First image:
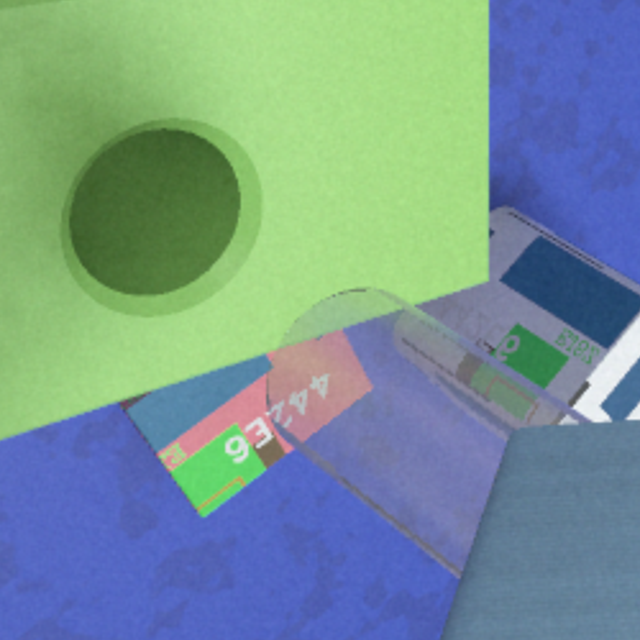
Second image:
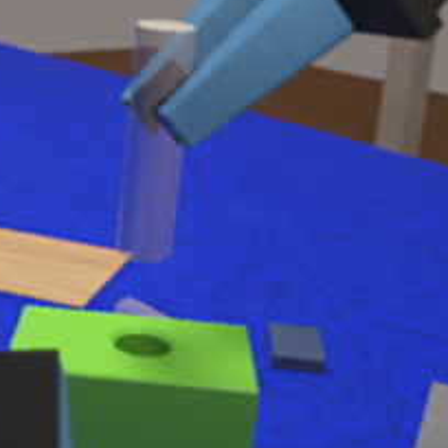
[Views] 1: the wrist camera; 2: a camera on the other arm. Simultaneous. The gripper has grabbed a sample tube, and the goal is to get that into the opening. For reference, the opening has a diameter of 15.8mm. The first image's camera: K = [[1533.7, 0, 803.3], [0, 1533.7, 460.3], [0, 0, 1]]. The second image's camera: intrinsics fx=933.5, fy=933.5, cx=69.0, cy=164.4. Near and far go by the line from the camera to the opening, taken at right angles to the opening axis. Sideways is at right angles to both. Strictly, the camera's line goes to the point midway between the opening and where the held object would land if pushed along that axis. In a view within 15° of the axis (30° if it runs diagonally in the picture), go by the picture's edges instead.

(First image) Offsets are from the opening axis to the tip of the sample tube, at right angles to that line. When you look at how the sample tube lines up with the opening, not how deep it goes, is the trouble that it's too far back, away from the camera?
Yes

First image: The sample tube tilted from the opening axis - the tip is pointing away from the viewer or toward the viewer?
away

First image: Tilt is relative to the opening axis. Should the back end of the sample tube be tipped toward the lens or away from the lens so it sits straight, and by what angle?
Away from the lens, 3°
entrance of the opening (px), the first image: (166, 220)
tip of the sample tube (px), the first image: (343, 368)
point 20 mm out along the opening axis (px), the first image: (290, 312)
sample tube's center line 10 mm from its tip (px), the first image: (413, 418)
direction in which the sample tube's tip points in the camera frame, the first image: [-0.71, -0.42, 0.56]
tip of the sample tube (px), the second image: (143, 252)
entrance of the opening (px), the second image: (142, 341)
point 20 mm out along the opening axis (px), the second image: (148, 273)
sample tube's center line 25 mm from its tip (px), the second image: (152, 166)
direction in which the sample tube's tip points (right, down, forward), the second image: [-0.07, 0.95, 0.31]
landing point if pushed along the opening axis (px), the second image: (136, 334)
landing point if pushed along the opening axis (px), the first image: (190, 253)

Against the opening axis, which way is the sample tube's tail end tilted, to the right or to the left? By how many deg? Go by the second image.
1 degree right

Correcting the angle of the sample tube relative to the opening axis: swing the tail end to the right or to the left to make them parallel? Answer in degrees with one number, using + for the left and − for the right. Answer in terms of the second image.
1
